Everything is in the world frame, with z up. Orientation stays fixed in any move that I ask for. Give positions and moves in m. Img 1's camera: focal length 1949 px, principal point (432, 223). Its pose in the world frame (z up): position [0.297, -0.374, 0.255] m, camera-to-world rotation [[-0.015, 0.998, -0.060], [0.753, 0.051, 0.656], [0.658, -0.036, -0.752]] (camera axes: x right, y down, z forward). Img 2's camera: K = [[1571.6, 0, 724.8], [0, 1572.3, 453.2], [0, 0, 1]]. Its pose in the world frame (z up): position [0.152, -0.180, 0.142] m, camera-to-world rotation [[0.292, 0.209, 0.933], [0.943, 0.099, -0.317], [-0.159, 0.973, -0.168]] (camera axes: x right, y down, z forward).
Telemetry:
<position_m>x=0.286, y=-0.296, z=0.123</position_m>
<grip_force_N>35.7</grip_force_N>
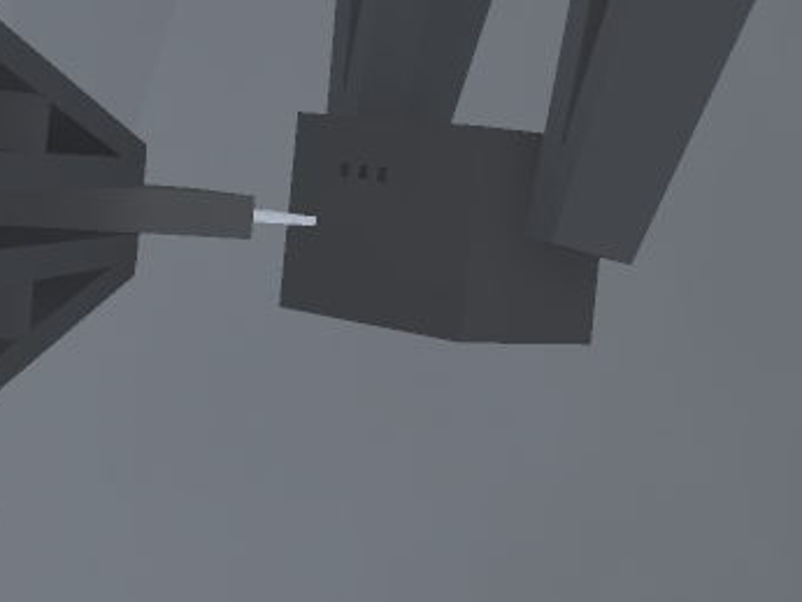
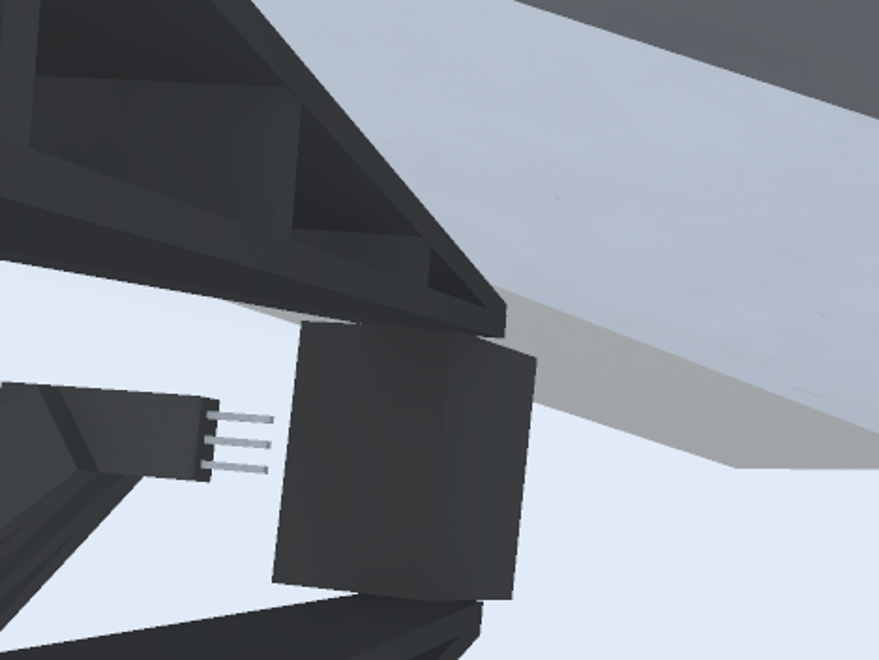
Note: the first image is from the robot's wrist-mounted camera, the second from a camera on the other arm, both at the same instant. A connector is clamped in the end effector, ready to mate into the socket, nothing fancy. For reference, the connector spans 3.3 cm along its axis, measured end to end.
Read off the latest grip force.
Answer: 35.7 N
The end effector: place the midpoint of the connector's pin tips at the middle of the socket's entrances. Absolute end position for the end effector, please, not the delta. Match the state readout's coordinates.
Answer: x=0.281, y=-0.288, z=0.122
